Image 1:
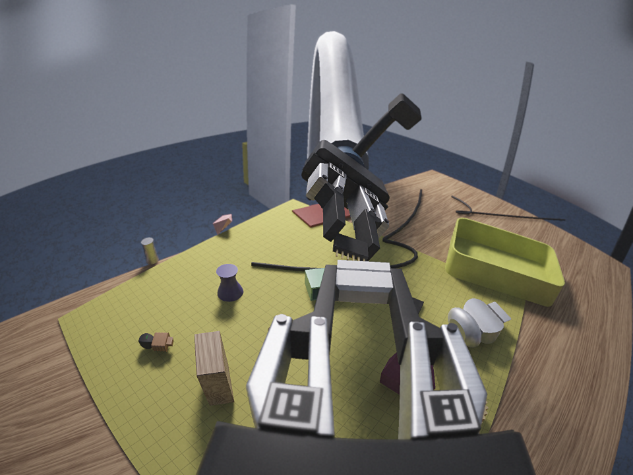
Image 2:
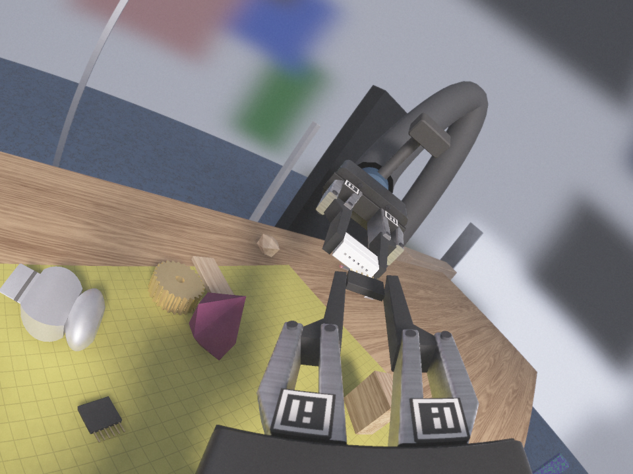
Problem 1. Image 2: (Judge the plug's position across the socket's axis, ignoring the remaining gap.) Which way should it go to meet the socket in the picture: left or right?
Left
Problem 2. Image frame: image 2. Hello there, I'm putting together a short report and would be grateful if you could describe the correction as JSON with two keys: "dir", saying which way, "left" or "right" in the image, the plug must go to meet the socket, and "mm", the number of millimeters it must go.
{"dir": "left", "mm": 5}
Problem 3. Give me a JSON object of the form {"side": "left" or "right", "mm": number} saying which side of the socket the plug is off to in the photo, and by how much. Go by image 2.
{"side": "right", "mm": 5}
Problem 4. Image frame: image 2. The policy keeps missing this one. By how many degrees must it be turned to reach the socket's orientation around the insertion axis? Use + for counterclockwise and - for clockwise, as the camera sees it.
-18°
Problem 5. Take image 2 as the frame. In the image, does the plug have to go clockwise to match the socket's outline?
Yes.
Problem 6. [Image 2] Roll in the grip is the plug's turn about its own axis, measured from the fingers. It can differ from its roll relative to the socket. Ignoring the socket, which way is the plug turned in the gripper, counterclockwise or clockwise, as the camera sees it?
It's turned clockwise in the gripper.
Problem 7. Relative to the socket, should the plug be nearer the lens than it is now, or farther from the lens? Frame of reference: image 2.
Nearer
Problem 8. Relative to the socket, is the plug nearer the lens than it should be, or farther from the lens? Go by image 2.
Farther
